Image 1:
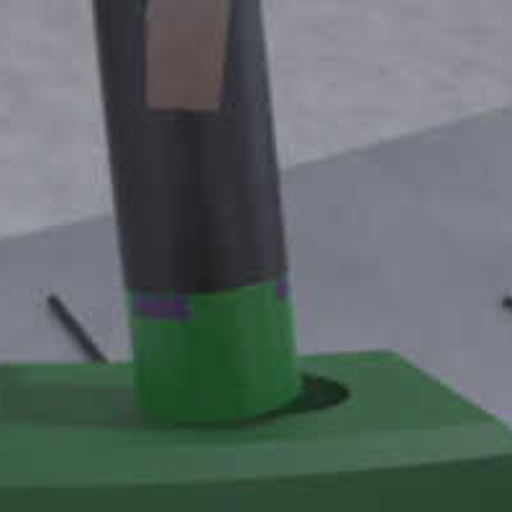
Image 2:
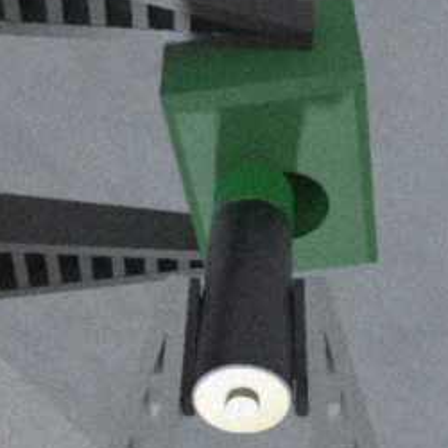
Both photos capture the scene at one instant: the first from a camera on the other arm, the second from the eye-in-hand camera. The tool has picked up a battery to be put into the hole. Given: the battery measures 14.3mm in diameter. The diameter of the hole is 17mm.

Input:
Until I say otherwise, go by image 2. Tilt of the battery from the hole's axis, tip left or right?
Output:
Right
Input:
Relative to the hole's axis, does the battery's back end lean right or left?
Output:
Left
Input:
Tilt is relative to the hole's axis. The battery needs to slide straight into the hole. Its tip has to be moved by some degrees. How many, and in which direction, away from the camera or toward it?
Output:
6 degrees, toward the camera.
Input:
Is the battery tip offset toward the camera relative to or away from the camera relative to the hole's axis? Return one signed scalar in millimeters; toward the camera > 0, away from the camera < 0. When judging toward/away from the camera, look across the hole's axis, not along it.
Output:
4
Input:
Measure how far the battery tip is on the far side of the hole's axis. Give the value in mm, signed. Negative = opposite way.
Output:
-4
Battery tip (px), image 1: [219, 399]
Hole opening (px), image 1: [258, 392]
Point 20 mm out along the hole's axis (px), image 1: [259, 177]
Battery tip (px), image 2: [253, 195]
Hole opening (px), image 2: [283, 207]
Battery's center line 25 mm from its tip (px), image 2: [248, 284]
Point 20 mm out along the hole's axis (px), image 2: [288, 285]
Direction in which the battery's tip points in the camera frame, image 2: [0.02, -0.65, 0.76]
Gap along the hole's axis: 1 mm
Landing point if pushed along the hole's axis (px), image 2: [253, 191]
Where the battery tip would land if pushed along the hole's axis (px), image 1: [219, 408]
